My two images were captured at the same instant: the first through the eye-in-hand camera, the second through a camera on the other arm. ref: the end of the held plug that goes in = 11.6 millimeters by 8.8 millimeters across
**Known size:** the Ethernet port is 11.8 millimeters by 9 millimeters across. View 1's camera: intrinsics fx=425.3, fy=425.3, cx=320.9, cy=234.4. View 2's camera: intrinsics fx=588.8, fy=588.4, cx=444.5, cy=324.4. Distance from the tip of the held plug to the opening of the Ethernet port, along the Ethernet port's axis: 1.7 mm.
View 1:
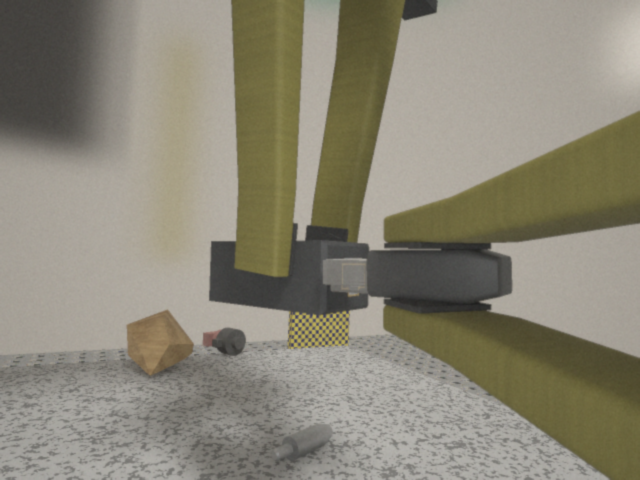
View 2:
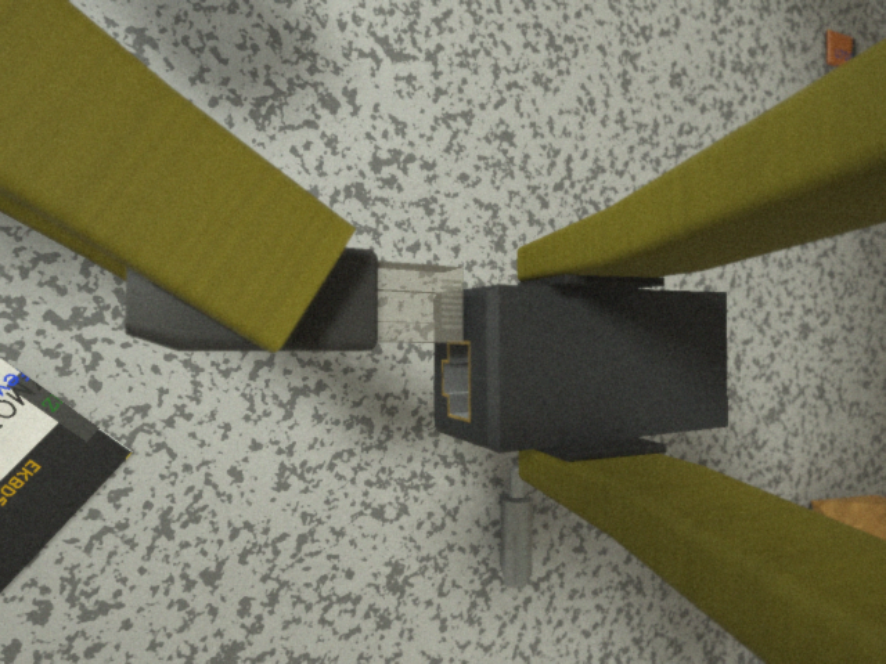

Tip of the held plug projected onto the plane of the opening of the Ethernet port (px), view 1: (330, 270)
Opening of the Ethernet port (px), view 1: (353, 276)
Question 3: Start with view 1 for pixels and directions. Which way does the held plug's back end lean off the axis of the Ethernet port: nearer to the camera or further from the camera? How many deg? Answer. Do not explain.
1 degree nearer
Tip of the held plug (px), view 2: (454, 306)
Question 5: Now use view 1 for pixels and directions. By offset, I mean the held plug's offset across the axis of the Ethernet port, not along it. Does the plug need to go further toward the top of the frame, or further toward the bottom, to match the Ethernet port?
Further toward the bottom
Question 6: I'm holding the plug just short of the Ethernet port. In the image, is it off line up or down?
up
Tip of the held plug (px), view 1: (335, 270)
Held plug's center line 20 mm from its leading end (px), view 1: (397, 272)
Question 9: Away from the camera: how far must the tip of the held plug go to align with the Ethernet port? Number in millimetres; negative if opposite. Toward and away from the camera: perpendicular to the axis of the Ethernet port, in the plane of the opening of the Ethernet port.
12
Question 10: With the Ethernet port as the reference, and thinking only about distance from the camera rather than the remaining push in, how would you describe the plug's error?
Closer to the camera than the target
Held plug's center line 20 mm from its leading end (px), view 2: (331, 301)
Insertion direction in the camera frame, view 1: [-0.79, 0.01, 0.62]
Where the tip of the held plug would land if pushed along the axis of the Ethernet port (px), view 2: (463, 306)
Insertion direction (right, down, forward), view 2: [0.89, 0.00, 0.45]
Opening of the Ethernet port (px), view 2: (458, 380)
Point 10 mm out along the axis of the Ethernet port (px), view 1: (382, 277)
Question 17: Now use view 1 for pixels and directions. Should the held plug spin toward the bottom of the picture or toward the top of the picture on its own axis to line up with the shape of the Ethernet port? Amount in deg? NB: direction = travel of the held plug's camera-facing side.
2 degrees up
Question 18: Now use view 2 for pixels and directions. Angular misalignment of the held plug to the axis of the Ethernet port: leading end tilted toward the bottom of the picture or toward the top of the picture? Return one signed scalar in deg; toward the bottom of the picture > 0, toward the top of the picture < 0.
1
